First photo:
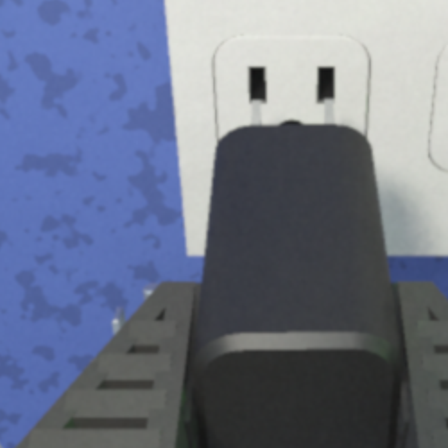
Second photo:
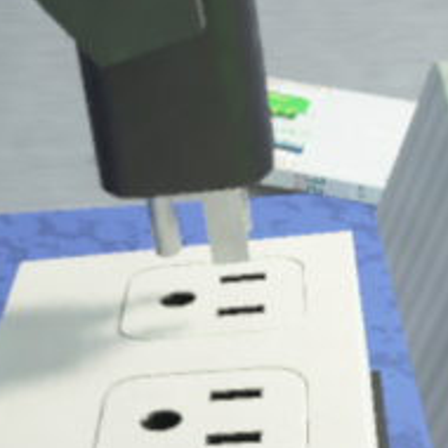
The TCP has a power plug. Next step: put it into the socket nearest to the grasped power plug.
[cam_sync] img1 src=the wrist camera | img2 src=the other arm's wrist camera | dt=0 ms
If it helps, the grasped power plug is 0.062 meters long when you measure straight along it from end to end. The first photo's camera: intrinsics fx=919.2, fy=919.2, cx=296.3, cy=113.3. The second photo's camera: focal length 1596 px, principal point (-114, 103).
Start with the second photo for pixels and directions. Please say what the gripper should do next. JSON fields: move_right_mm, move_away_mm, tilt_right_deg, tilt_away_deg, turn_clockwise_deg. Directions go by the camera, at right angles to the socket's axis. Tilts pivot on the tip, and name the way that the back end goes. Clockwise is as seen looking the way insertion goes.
{"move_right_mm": 0.3, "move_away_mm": 0.2, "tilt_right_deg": 0, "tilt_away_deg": 1, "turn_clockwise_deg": 0}
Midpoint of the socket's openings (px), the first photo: (291, 108)
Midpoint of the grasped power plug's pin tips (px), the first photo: (292, 136)
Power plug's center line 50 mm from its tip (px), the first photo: (296, 349)
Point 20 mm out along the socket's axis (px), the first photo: (291, 172)
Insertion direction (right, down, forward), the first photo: [0.00, -0.56, 0.83]
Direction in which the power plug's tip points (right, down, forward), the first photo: [-0.01, -0.56, 0.83]
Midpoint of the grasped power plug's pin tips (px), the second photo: (202, 249)
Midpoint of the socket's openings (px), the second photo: (211, 296)
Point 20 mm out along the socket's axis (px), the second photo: (194, 190)
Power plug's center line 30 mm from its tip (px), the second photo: (176, 87)
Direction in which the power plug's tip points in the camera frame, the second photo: [0.21, 0.93, 0.31]
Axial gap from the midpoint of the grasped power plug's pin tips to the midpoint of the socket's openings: 9.1 mm
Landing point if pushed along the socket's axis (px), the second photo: (210, 297)
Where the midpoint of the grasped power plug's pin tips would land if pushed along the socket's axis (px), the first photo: (292, 109)
